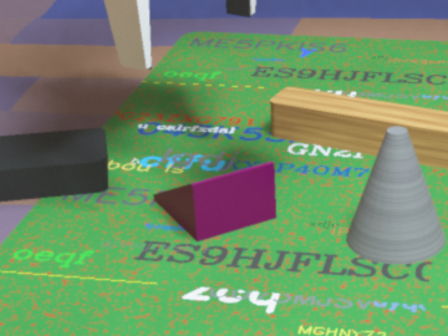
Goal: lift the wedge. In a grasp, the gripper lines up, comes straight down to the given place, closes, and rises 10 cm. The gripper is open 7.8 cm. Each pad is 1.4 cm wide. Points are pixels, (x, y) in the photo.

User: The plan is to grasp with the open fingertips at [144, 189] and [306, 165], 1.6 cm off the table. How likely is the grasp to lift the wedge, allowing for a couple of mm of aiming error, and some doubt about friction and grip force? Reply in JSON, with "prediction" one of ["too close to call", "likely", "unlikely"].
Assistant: {"prediction": "likely"}
